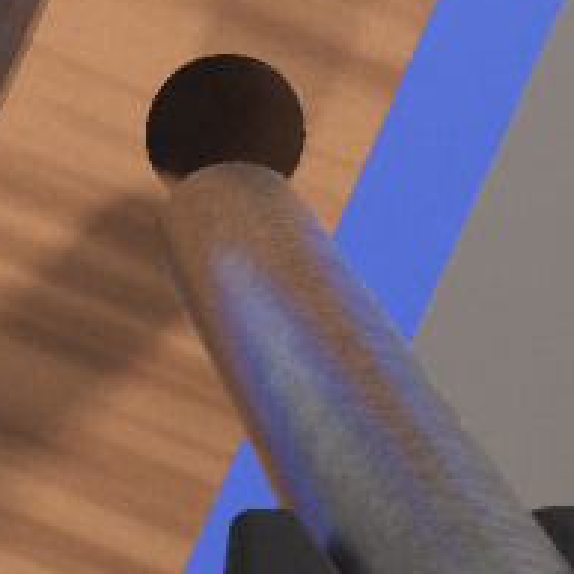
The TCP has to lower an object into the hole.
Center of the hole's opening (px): (225, 133)
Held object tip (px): (231, 229)
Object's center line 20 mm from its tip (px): (304, 352)
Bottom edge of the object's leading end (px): (226, 296)
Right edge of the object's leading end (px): (307, 231)
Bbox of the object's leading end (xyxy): [156, 161, 307, 296]
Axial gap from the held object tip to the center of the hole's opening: 7 mm
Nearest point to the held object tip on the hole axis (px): (251, 151)
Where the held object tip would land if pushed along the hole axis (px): (207, 208)

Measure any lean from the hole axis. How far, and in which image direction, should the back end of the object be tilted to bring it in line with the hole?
2° to the right

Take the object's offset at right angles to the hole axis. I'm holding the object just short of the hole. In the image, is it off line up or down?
down

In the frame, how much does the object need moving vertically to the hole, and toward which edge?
8 mm, toward the top edge

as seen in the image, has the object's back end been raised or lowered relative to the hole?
it's been lowered.

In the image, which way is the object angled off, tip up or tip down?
Tip up
